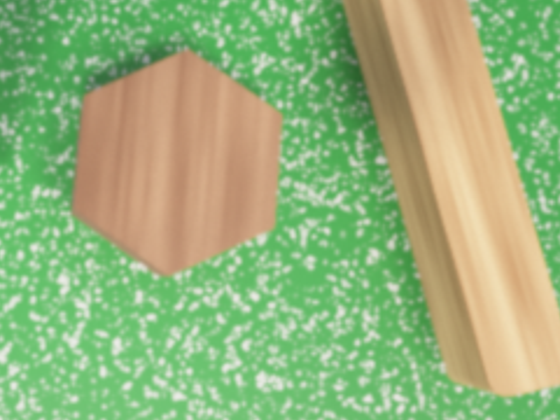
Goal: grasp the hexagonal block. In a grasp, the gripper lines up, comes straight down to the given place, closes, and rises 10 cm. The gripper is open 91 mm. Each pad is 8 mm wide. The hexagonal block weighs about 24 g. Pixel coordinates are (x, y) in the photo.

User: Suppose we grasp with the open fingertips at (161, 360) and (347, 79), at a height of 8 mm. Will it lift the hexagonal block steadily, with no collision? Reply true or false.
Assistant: false
